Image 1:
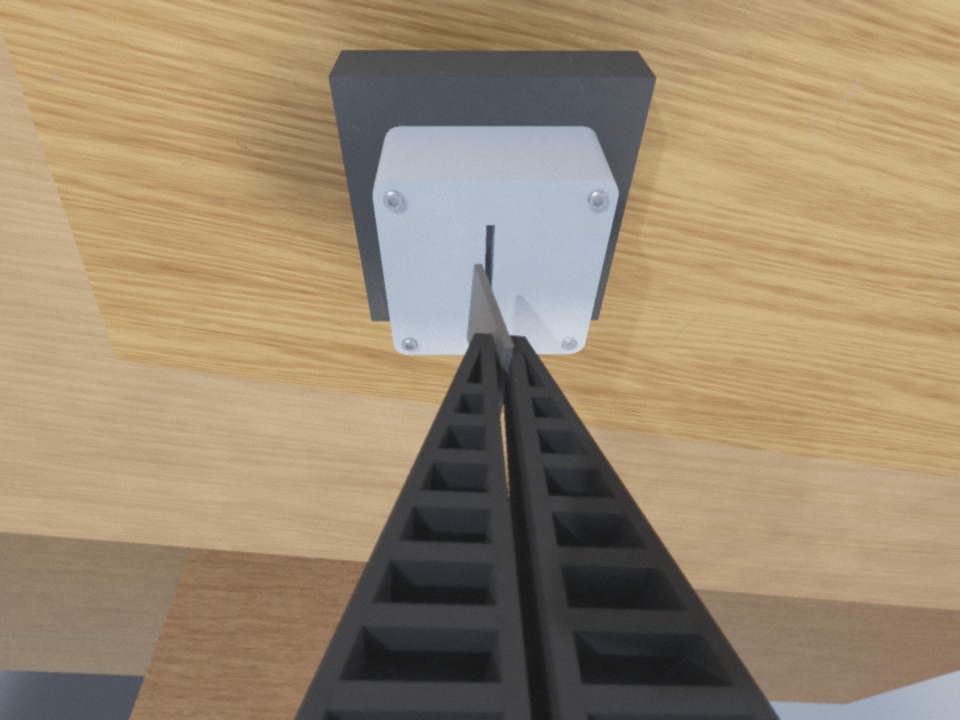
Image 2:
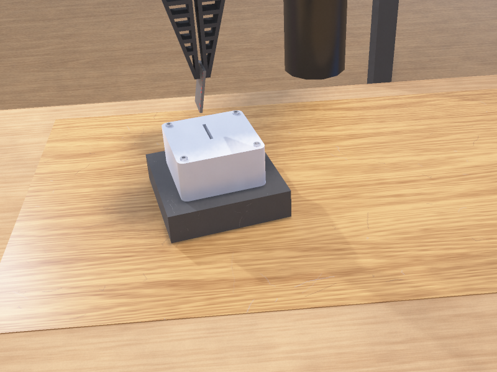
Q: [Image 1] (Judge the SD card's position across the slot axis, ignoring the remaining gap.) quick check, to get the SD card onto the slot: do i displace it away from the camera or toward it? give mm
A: away from the camera, 2.0 mm
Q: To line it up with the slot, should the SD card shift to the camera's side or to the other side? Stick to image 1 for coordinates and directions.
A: the other side
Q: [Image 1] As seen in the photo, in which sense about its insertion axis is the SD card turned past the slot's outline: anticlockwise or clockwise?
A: clockwise
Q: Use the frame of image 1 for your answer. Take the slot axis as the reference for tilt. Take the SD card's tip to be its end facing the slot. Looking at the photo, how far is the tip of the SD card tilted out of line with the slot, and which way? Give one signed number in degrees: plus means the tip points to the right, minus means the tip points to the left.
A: -11°
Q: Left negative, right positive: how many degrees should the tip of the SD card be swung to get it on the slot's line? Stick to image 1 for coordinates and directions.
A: 11°
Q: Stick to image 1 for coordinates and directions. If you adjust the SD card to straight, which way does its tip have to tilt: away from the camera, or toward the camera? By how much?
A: Toward the camera, 3 degrees
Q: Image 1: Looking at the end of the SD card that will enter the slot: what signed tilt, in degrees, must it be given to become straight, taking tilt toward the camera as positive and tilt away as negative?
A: 3°
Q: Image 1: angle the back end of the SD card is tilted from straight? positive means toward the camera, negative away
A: +3°
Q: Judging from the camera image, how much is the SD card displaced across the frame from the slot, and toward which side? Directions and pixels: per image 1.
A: 4.8 mm toward the left
